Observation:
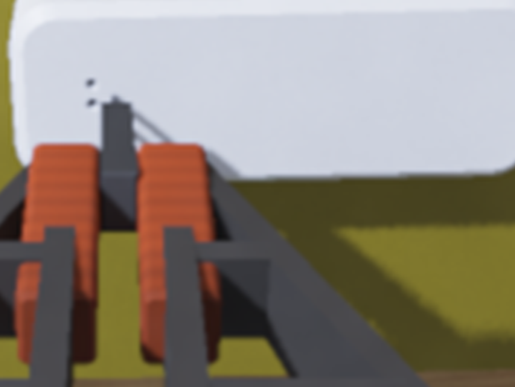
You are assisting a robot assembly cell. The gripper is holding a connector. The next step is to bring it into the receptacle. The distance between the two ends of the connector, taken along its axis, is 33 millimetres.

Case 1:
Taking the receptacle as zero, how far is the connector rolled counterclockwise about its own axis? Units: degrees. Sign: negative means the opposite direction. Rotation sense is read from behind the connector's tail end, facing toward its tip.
-1
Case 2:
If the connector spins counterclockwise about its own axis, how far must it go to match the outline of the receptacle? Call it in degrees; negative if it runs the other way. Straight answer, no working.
1
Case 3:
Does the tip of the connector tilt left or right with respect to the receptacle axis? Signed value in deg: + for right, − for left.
-1
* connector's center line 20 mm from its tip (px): (117, 161)
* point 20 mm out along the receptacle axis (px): (88, 180)
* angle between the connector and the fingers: 12°
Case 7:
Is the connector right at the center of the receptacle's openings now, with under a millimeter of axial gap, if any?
yes
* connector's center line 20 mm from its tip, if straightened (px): (114, 196)
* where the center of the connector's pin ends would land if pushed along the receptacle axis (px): (115, 107)
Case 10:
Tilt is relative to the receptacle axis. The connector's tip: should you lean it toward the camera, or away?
toward
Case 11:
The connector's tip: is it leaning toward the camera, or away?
away
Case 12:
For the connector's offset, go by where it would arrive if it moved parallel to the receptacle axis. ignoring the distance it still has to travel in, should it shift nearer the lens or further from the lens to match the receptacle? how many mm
nearer the lens, 1.6 mm
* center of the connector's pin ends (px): (115, 109)
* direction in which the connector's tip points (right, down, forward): [-0.02, -0.28, 0.96]
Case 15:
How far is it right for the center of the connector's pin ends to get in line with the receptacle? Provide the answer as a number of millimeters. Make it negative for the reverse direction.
-2.7
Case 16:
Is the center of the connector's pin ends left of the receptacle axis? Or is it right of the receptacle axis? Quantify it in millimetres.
2.7 mm right
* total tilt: 11°
